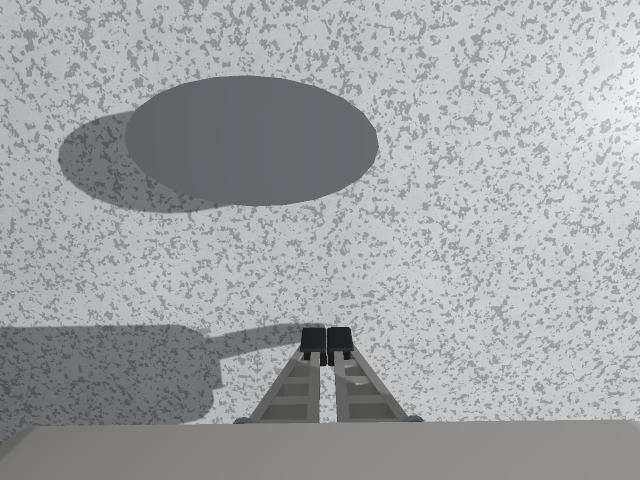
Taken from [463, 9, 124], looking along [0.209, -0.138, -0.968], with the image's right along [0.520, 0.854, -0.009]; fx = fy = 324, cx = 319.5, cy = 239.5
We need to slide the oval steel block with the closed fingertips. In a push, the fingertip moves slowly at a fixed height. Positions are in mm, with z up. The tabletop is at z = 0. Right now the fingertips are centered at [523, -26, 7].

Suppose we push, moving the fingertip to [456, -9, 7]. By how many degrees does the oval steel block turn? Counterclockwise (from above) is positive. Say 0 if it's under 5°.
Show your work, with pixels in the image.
The push goes from [326, 335] to [269, 167].
In the image, it goes mostly up.
The center of mass is at [259, 145]. Projected to the push's height, it's at [263, 146].
The push's line passes through the center of mass.
Pushing up, through the center of mass, slides it with almost no turn.
Answer: 0
